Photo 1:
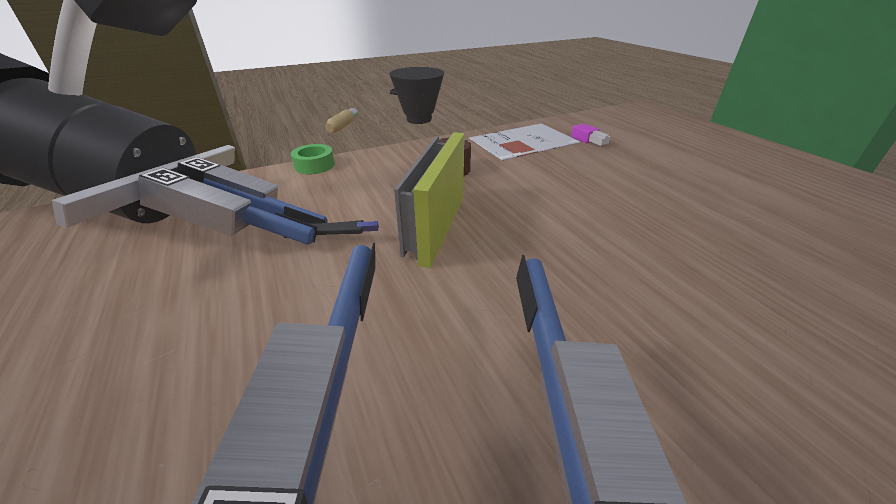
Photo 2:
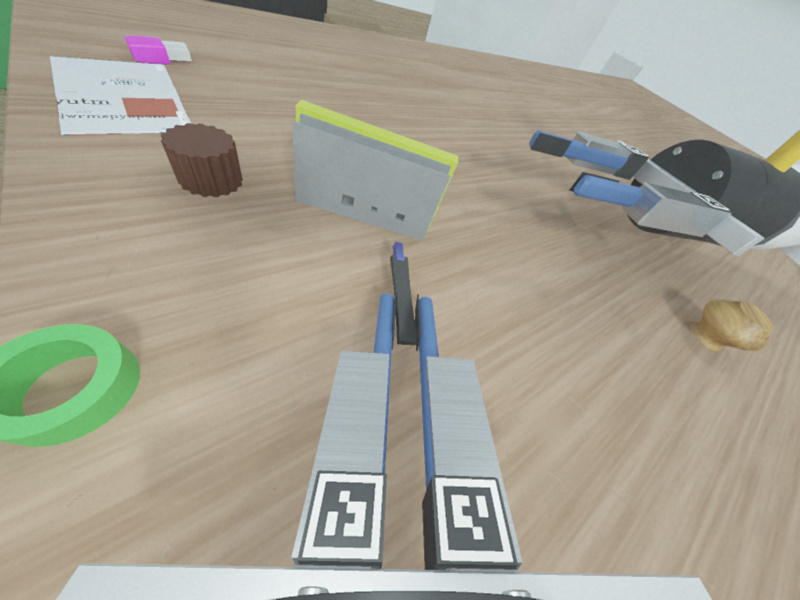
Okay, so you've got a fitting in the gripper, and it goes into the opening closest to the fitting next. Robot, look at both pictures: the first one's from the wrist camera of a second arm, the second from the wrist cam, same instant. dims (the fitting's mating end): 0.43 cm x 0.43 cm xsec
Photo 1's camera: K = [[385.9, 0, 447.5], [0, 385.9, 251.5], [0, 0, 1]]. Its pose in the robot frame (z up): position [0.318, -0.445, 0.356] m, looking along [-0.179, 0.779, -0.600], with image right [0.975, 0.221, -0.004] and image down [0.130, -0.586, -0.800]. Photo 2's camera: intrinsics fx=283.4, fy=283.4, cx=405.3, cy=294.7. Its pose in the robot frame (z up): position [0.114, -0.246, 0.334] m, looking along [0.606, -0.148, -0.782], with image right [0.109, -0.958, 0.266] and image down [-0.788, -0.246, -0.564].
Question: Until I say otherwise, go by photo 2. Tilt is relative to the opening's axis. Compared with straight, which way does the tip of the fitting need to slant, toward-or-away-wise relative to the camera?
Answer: Away from the camera
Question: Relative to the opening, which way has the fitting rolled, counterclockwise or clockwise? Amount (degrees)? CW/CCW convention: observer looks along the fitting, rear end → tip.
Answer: Hard to tell from this view: somewhere between 30° clockwise and 8° counterclockwise. I'd look again from closer, or from another side.
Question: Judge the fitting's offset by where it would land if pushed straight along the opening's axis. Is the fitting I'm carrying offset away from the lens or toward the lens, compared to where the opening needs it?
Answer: It's offset away from the lens.
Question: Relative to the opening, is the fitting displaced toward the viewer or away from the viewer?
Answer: Away from the viewer
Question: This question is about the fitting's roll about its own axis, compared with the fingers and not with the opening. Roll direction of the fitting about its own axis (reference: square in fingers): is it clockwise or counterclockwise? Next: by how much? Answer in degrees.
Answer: Can't tell exactly from this view: somewhere between 40° clockwise and 2° clockwise. I'd look again from closer, or from another side.
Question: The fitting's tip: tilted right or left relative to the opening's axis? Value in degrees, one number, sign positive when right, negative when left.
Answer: -15
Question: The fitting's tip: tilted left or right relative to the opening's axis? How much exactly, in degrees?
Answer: left, 15°
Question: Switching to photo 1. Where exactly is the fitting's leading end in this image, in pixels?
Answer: [378, 225]
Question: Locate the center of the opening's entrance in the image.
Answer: [409, 224]
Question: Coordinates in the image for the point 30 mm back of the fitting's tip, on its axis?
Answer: [330, 228]
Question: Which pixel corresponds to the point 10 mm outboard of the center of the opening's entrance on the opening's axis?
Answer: [393, 222]
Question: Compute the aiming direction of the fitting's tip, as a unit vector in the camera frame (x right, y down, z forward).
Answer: [1.00, -0.05, -0.03]
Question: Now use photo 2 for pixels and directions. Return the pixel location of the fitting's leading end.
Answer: [397, 244]
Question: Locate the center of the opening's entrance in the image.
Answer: [399, 217]
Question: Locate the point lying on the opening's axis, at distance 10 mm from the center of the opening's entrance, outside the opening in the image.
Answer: [397, 228]
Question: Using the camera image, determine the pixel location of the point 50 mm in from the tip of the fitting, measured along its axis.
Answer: [406, 326]
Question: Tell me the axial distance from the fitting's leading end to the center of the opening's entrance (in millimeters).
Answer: 19.9 mm
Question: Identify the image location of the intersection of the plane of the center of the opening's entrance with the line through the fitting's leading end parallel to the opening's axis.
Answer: [402, 222]
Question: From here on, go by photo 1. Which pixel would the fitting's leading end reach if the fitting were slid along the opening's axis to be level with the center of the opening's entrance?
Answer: [408, 230]
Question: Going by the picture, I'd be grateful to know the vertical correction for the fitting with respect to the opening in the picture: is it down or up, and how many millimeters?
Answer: Up, 3.6 mm
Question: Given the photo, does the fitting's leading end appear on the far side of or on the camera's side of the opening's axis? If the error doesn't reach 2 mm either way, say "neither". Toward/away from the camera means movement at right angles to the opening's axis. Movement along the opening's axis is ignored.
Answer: neither
